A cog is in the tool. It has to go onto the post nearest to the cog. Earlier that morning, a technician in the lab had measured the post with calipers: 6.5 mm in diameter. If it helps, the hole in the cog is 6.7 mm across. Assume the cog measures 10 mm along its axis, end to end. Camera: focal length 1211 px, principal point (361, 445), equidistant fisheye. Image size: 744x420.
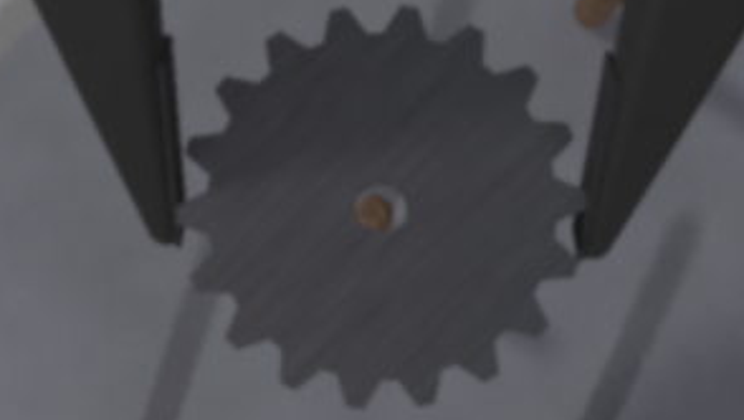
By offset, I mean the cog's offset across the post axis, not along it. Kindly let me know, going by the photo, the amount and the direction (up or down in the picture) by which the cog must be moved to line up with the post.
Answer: Up, 1.4 mm

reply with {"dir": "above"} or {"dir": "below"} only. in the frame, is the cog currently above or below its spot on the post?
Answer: {"dir": "below"}
